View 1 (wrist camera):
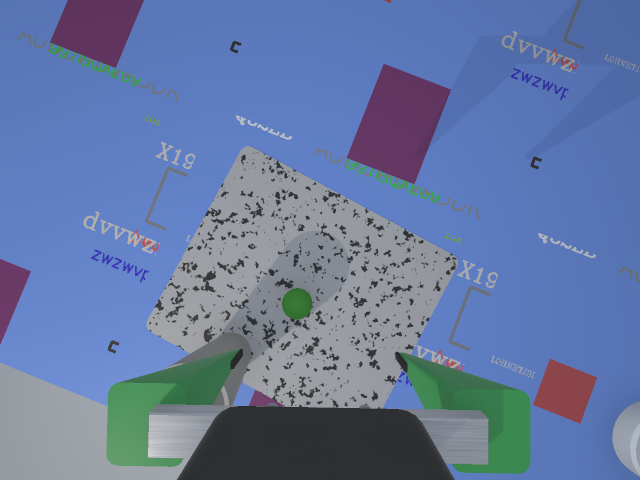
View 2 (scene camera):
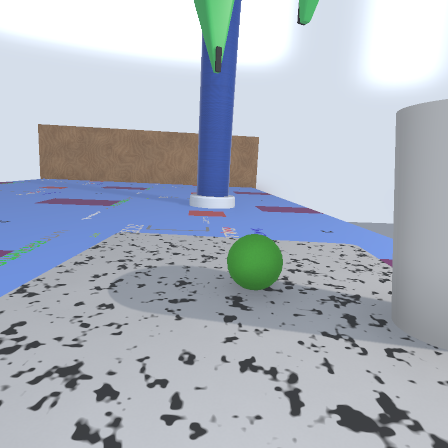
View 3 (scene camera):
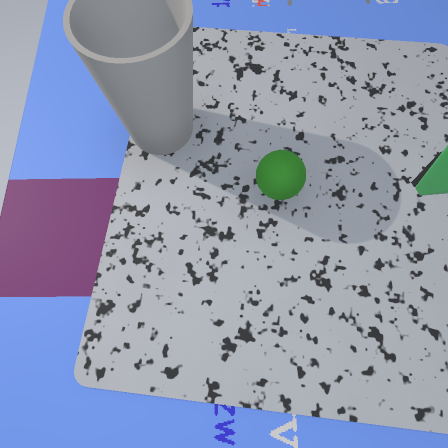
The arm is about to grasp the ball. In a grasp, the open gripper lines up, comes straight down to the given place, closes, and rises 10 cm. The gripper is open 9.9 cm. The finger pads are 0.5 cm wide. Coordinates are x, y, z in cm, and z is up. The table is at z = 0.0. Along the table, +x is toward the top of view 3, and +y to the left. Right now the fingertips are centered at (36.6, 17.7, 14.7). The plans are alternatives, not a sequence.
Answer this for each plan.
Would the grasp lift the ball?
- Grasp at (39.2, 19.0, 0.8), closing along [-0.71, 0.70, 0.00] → Yes
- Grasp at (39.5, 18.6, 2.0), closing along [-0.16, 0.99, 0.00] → Yes
